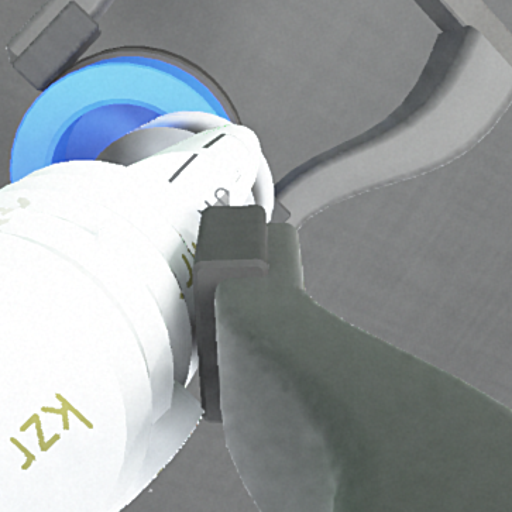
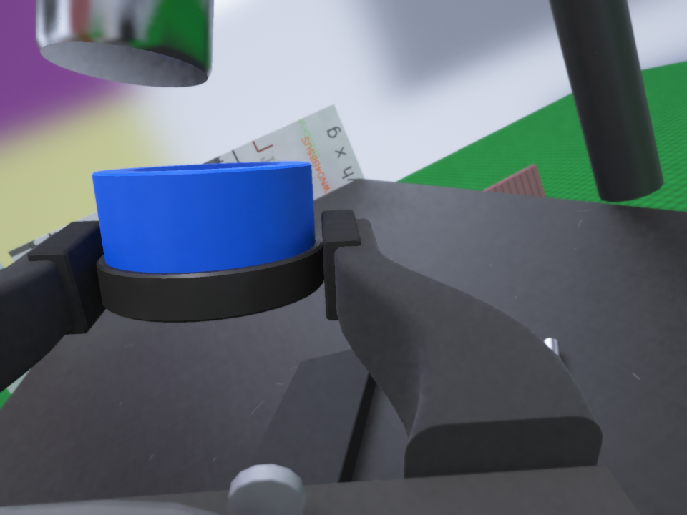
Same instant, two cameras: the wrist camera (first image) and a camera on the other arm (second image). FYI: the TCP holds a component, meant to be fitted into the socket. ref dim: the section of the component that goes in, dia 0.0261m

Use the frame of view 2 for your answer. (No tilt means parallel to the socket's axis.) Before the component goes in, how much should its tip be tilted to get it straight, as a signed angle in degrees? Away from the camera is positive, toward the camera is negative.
+5.1°
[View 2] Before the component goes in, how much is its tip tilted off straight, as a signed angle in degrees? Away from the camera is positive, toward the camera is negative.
-5.1°
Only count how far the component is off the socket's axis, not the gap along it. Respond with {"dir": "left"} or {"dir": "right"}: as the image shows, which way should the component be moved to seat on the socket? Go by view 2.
{"dir": "right"}
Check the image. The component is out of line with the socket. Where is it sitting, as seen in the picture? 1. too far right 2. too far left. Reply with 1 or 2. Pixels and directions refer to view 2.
2
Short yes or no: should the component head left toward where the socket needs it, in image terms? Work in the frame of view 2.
No
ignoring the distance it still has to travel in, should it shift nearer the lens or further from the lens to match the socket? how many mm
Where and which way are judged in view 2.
further from the lens, 7.6 mm
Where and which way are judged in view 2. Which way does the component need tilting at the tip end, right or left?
Right
